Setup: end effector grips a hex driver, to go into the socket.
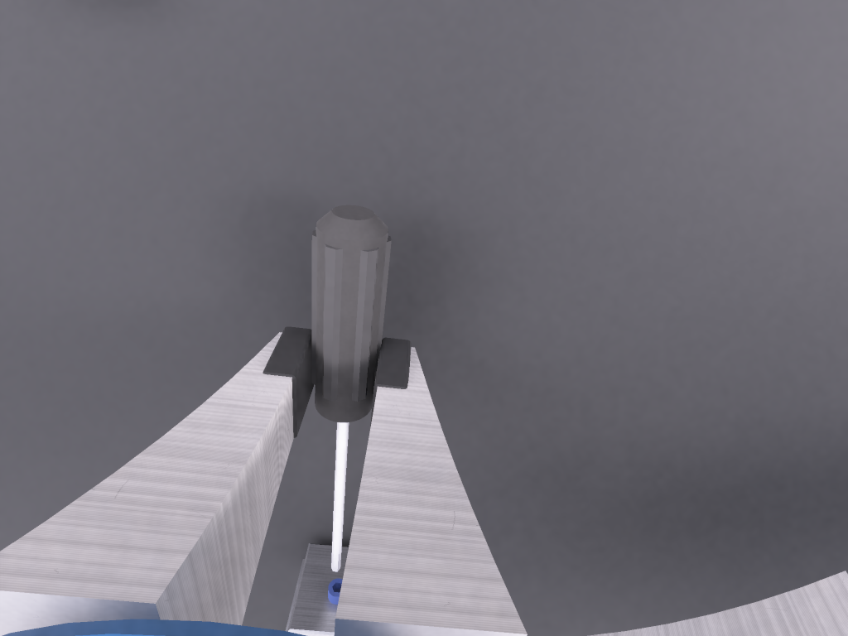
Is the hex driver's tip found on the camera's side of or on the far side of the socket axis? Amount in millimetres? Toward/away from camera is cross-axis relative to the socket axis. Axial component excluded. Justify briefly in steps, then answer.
Tip at (335, 568), socket at (337, 587)
Gap along the axis ≈ 5.8 mm
Pushed straight in, it lands at (335, 577)
Its miss has a component of 9.6 px away from the camera
Scale that way ≈ 2.96 px/mm
Offset = 9.6 / 2.96 = 3.2 mm
So: Far side, 3.2 mm
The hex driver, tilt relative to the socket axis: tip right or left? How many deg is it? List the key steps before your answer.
Tip at (335, 568)
50 mm back along its center line: (340, 465)
If it were straight, that would be at (340, 465)
The difference has a component of 0.0 px right
At about 3.62 px/mm, that's 0.0 / 3.62 = 0.0 mm
Its back end leans asin(0.0 / 50) = 0° that way
So: 0°
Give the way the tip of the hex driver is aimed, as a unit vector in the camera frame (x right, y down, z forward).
[-0.12, 0.85, 0.52]
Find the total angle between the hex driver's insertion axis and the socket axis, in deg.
0°
